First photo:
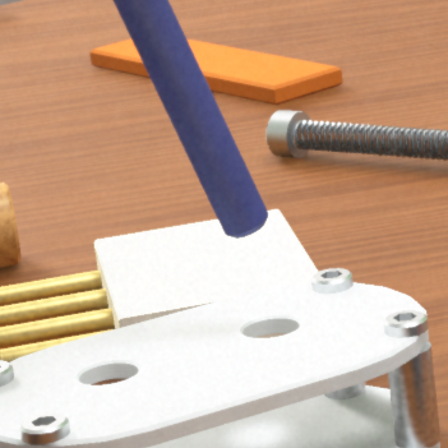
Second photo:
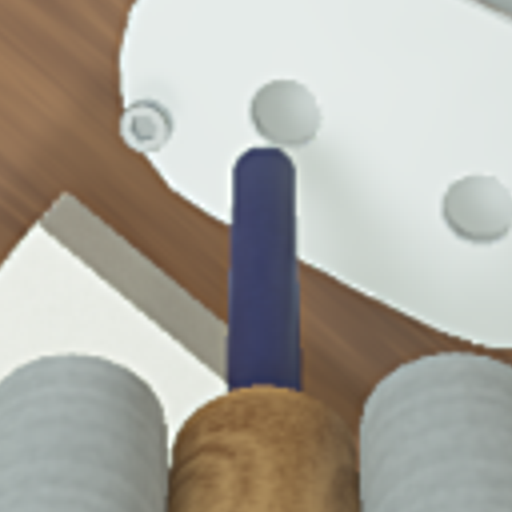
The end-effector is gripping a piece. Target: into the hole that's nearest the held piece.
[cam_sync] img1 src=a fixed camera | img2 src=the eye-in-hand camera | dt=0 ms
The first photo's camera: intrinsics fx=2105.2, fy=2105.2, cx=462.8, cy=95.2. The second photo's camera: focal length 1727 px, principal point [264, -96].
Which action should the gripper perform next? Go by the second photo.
Tilt the piece's back end 12° left and 12° up in the image, pivoting on its tip. Shift the piece 0.6 mm left and 0.8 mm up in the image. Then guide it straight in.
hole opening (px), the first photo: [270, 326]
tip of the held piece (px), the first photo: [249, 229]
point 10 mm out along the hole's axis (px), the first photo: [260, 240]
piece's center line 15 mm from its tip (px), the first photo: [192, 108]
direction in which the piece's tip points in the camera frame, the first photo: [0.38, 0.88, 0.28]
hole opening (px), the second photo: [284, 114]
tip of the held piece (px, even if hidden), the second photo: [263, 167]
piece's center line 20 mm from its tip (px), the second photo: [263, 319]
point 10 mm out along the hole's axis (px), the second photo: [260, 152]
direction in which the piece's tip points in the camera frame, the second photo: [0.00, -0.41, 0.91]
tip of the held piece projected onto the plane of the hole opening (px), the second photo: [291, 122]
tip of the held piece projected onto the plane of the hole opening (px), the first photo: [262, 327]
